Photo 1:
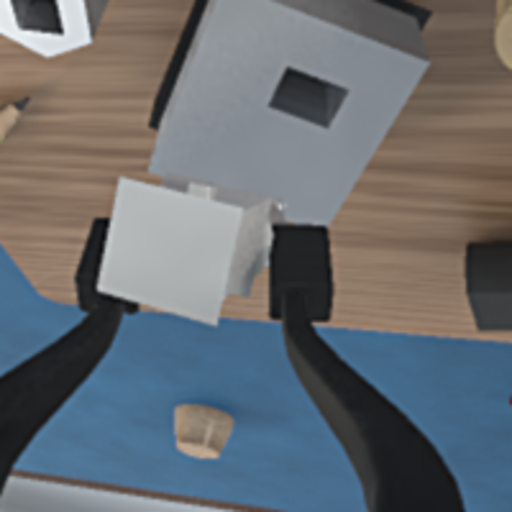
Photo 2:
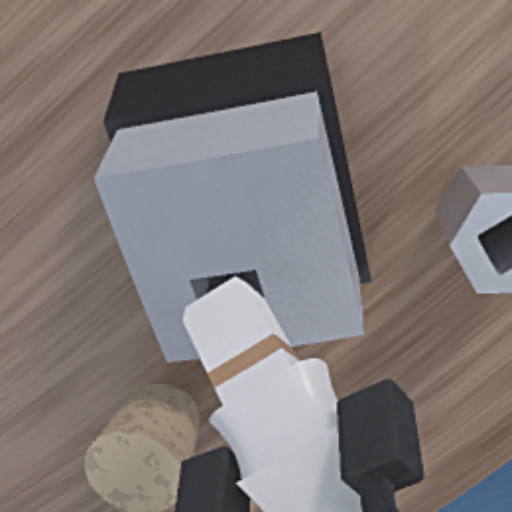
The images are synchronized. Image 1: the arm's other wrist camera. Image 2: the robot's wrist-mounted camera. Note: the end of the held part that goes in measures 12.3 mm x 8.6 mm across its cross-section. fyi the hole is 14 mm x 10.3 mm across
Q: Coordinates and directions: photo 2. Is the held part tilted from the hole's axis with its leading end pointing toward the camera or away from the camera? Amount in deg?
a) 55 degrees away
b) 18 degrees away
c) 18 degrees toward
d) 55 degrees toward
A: c
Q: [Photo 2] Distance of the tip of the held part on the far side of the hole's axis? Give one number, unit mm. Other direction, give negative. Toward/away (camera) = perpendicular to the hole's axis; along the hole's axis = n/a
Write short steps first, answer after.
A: Photo 2: leading end at (218, 298), hole at (228, 294)
Photo 1: leading end at (252, 215), hole at (308, 98)
Let g be the gap along the axis, d the offset away from photo 2's camera, and s the offset to the right in photo 2
s ≈ -1.7 mm
In photo 2 it looks 1.0 mm out along the axis: 0.63 g + 0.78 d + 0.01 s = 1.0
In photo 1 it looks 22.3 mm out along the axis: 0.5 g - 0.59 d - 0.64 s = 22.3
Solving: g = 22.5 mm, d = -16.9 mm
Answer: -16.9
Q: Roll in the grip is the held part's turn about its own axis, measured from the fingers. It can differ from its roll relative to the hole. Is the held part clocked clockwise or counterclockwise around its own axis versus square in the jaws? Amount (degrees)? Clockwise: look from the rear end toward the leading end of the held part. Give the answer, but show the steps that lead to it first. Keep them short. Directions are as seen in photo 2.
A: Across its leading end, its midline runs from (194, 313) to (243, 283)
Square in the fingers, that would run from (197, 314) to (240, 281)
So it's rolled about 11° clockwise
Answer: clockwise, 11 degrees
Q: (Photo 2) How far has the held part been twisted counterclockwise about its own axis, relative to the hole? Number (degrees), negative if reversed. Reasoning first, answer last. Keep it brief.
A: Across its leading end, its midline runs from (194, 313) to (243, 283)
Matched to the hole, that would run from (192, 310) to (245, 286)
So it's rolled about 14° counterclockwise
Answer: 14
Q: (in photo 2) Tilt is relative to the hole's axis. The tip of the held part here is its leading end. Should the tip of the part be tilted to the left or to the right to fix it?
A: The tip should be tilted to the right.
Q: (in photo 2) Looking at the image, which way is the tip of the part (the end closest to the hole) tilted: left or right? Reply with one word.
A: left
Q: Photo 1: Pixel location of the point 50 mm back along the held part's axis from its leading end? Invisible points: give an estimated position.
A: (170, 249)
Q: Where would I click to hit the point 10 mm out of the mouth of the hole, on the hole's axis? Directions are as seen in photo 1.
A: (308, 123)
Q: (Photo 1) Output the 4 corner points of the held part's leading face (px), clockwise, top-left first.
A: (232, 192), (281, 204), (273, 238), (225, 226)
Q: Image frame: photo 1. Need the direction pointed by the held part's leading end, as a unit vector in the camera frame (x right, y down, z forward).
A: [0.28, -0.04, 0.96]
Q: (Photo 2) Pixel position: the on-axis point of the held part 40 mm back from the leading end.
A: (329, 504)
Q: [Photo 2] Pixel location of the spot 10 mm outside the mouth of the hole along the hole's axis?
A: (224, 325)
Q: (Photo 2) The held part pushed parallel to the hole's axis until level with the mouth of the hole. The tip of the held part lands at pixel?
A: (230, 226)
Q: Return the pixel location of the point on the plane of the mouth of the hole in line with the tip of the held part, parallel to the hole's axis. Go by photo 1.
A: (257, 150)
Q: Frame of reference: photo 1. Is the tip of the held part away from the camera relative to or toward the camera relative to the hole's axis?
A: away
